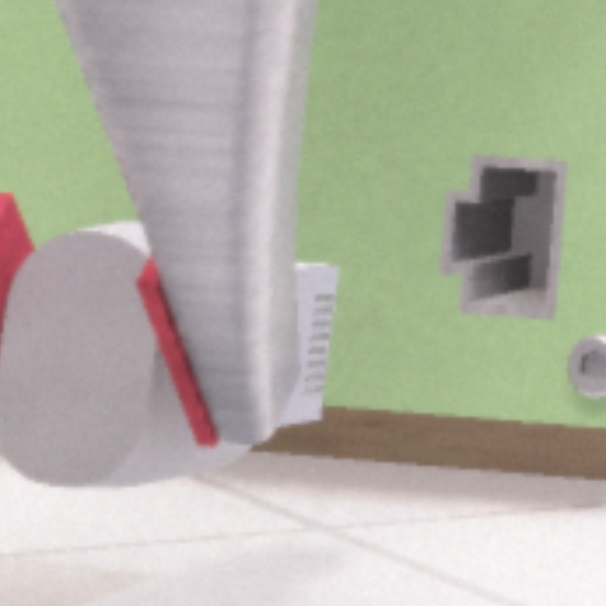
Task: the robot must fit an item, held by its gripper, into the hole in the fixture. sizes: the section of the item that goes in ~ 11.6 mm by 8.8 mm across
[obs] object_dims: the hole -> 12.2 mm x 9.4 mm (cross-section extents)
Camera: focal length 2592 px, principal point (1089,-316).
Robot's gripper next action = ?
Swing the item's back end 3° toward the bottom of the picture and 2° away from the viewer, pivoting on its tip. Move the item 4.6 mm toward the top of the picture and 6.1 mm toward the viewer. Then slide it straight in.
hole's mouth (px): (513,236)
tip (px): (290,339)
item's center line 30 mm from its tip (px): (104,355)
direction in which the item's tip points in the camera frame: [0.12, 0.21, 0.97]
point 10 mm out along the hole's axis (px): (471,244)
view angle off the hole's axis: 21°
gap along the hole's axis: 34.1 mm
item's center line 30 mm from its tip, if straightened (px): (89,385)
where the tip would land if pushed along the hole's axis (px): (458,299)
